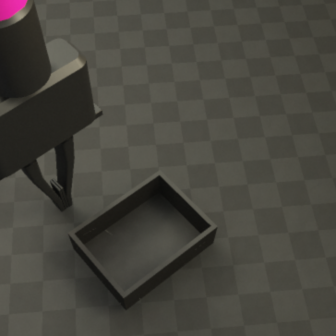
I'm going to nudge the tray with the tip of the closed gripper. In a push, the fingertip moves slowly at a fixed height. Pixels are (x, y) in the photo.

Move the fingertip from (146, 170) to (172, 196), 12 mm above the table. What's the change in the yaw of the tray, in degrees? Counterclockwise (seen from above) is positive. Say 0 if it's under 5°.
-18
